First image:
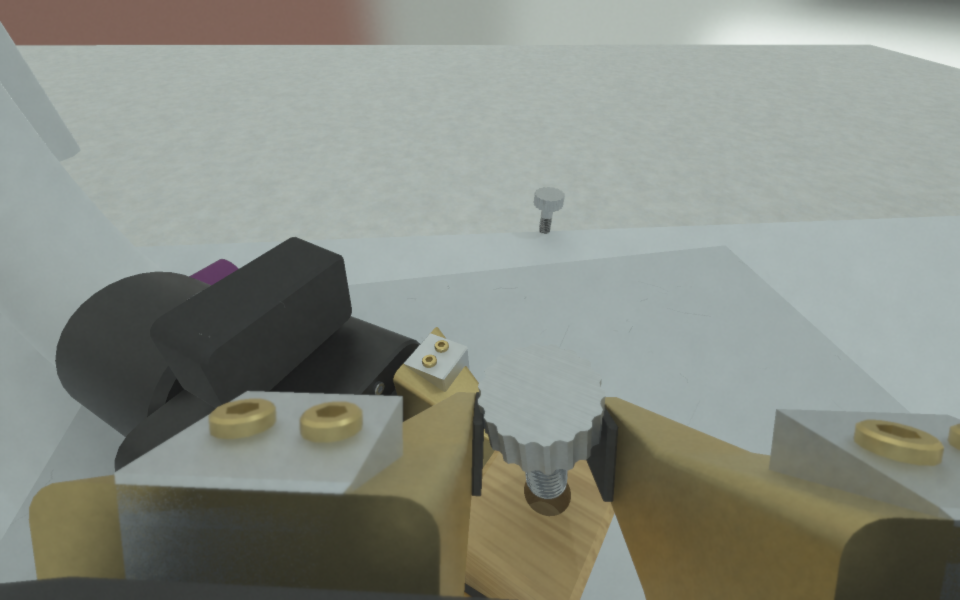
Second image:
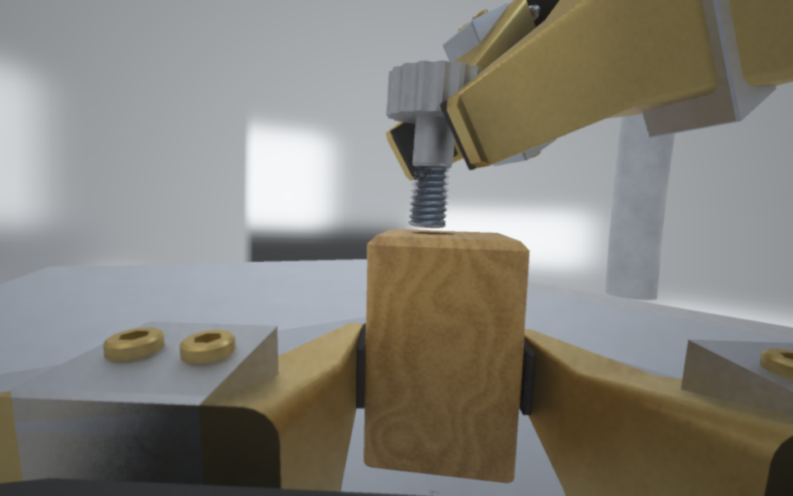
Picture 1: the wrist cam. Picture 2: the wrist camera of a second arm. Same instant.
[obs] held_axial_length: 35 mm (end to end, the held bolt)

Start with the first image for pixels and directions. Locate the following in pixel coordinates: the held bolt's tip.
(546, 479)
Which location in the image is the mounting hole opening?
(547, 491)
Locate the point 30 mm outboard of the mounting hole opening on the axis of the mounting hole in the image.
(559, 420)
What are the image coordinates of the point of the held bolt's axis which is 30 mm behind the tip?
(540, 405)
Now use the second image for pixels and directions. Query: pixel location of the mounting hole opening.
(433, 233)
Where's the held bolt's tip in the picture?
(426, 225)
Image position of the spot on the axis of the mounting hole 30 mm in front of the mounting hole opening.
(437, 112)
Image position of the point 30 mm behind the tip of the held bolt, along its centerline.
(438, 99)
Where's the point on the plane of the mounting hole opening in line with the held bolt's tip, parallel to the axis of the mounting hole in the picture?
(426, 233)
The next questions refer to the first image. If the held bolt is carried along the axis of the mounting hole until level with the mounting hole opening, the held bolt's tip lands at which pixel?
(546, 483)
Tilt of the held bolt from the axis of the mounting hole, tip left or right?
right
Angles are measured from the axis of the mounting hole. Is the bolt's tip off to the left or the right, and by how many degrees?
The right, 6°
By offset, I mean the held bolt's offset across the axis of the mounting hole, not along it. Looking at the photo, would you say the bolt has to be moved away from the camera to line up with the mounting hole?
No
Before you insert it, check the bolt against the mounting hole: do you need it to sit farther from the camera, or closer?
Closer
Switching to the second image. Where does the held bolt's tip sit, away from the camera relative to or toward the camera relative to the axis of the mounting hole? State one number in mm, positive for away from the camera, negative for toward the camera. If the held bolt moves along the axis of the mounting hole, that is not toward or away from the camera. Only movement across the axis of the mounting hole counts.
-1.1
